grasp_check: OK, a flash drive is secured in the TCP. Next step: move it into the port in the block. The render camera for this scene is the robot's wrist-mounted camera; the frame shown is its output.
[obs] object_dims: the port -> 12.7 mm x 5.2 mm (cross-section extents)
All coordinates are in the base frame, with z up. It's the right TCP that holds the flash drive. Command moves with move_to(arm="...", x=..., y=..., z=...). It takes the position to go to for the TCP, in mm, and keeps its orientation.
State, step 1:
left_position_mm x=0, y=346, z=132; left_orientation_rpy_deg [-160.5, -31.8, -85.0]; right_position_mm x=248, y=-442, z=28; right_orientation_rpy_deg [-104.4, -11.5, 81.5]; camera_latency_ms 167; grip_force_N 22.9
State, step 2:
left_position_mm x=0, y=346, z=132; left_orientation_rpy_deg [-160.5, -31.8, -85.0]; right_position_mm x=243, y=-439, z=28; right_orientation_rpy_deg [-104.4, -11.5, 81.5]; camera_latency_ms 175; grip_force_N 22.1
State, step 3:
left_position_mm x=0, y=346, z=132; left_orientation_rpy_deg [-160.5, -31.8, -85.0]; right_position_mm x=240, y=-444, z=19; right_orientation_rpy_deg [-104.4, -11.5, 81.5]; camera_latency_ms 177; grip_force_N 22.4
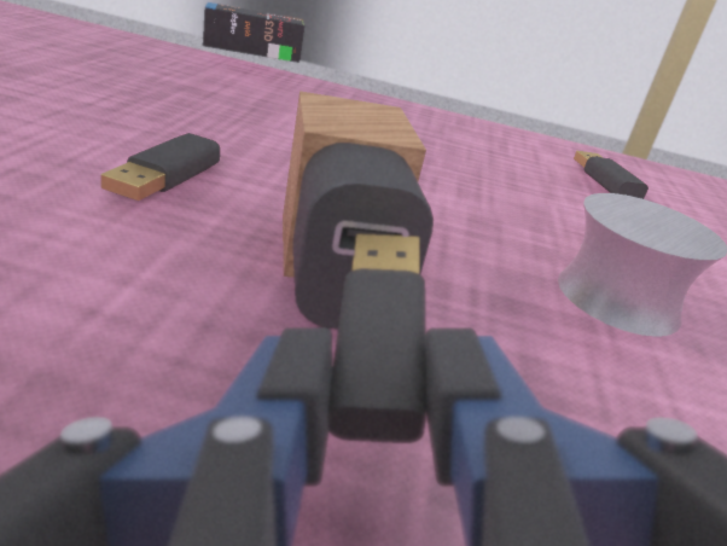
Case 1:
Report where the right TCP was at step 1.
x=248, y=-442, z=28
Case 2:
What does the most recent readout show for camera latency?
177 ms
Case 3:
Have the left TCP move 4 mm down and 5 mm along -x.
move_to(arm="left", x=-5, y=346, z=128)
